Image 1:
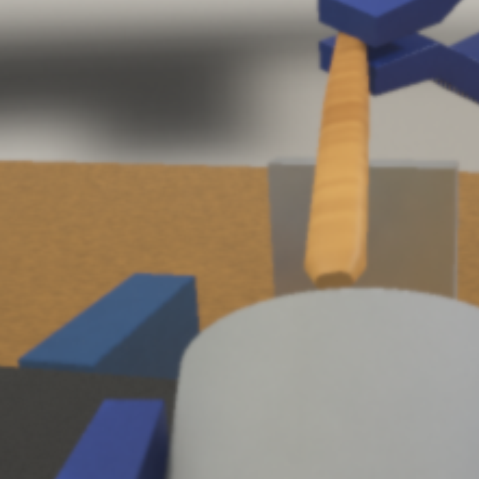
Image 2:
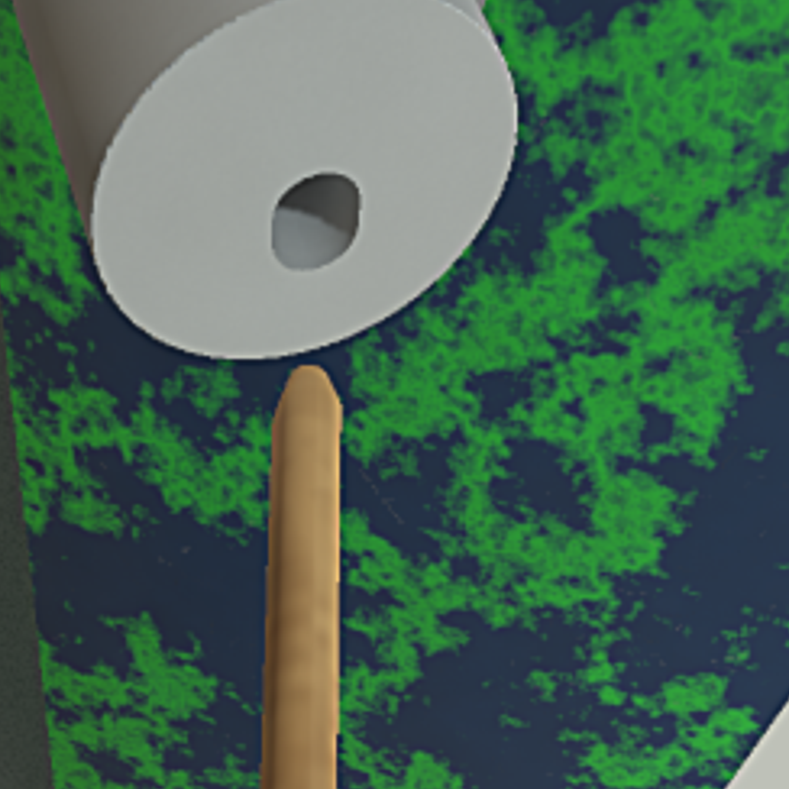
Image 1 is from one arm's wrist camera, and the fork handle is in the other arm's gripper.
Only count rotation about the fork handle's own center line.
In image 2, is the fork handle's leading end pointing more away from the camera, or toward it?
away
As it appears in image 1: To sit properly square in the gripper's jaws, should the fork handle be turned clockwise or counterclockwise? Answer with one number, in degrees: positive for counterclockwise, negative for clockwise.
-13
